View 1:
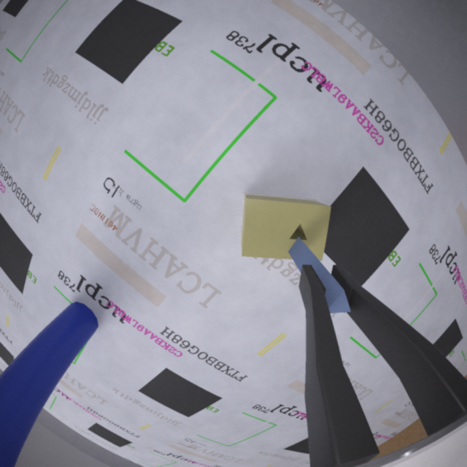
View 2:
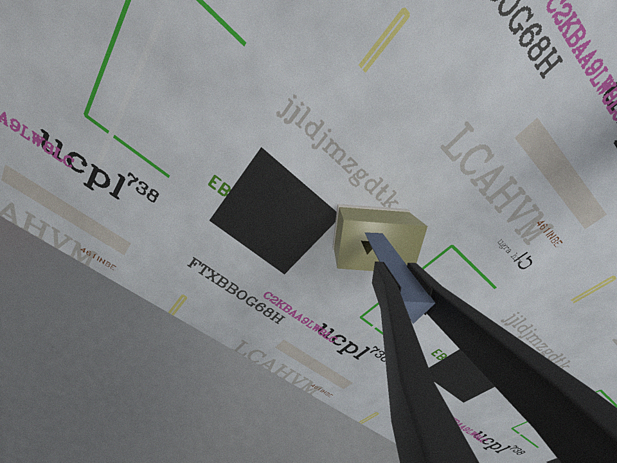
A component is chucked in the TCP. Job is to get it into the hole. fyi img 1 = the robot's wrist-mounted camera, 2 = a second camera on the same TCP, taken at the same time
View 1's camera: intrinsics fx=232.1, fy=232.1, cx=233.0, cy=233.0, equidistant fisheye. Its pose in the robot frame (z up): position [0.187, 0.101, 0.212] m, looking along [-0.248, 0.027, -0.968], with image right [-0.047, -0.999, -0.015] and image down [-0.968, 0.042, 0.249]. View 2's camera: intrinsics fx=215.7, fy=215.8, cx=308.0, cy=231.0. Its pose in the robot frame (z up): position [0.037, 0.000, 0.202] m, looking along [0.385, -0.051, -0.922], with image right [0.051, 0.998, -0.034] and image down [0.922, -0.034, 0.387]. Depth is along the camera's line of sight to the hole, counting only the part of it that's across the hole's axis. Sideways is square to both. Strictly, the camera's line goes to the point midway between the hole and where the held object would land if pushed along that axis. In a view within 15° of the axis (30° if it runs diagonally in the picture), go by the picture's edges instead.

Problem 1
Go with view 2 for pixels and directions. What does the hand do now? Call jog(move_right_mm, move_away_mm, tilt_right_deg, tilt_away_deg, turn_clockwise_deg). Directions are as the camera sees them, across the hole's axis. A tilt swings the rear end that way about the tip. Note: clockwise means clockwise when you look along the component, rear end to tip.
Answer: jog(-6.8, 8.3, 0, 1, 2)
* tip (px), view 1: [297, 246]
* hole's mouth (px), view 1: [298, 234]
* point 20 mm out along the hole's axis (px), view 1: [305, 240]
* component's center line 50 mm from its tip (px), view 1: [314, 270]
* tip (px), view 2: [372, 237]
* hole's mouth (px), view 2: [368, 245]
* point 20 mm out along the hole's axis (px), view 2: [374, 256]
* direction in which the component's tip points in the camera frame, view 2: [0.04, -0.36, 0.93]
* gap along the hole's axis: 4 mm
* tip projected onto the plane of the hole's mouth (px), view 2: [371, 235]
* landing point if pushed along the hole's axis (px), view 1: [296, 245]
